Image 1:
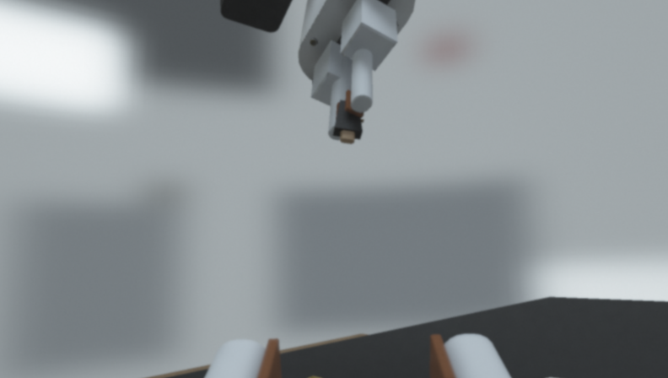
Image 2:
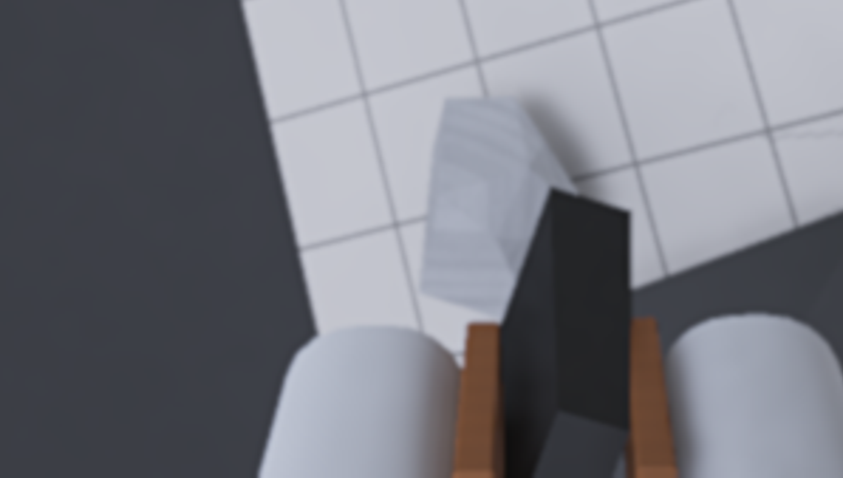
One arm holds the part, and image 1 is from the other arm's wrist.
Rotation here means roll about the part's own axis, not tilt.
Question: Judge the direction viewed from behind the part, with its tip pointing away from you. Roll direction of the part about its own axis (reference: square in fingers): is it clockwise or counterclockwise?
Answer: Clockwise
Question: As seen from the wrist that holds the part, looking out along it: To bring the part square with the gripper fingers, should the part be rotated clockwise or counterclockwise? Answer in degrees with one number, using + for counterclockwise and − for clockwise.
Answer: 20
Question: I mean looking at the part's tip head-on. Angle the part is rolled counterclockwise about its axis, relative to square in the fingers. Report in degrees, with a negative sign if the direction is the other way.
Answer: 20
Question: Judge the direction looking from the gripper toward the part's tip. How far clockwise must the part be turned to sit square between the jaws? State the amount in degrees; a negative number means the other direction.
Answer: -20
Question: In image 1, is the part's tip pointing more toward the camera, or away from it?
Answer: Toward
